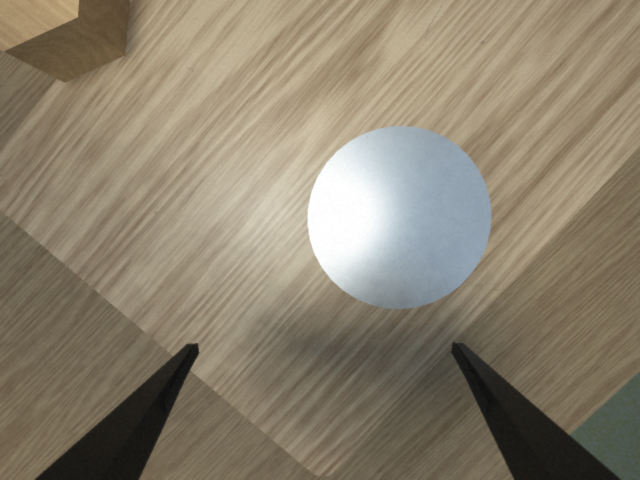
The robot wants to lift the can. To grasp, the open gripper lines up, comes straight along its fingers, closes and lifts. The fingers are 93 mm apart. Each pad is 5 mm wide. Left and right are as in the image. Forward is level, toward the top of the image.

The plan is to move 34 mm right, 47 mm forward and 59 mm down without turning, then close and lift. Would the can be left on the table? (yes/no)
no

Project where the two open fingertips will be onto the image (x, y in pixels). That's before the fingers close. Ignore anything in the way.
(300, 218) and (478, 217)

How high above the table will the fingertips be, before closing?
14 mm

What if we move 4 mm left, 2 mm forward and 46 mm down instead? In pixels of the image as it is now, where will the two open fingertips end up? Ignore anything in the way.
(223, 308) and (410, 307)

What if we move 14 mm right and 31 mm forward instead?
(235, 263) and (493, 261)
